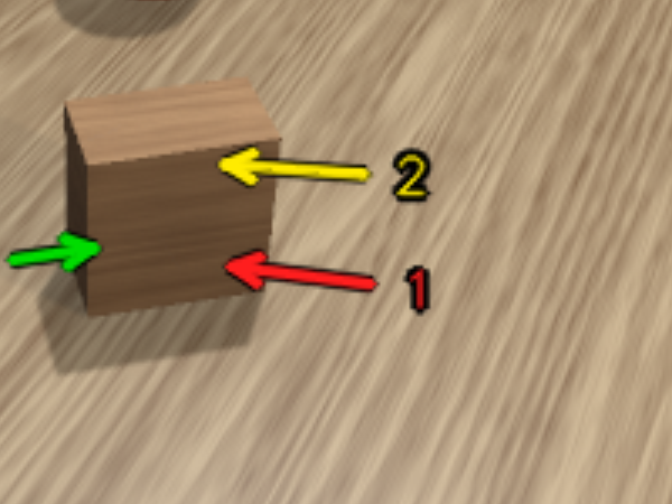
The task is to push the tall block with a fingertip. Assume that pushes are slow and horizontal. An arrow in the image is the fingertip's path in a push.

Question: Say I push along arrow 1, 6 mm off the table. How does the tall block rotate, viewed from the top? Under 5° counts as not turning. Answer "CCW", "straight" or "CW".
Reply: straight
